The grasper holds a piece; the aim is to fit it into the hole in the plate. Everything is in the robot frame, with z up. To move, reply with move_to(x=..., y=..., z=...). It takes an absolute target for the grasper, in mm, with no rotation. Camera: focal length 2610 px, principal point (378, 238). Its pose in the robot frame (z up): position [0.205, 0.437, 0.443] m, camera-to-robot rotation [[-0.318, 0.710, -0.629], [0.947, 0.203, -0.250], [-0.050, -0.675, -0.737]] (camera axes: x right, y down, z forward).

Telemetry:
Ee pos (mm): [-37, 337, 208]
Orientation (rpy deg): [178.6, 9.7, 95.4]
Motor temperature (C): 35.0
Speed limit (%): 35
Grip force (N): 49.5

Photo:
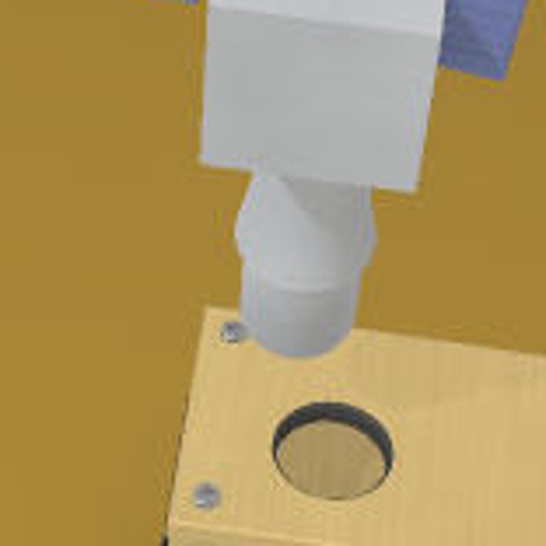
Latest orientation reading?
[178.6, 9.7, 95.4]

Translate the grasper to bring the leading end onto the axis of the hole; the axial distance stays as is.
move_to(x=-33, y=347, z=206)
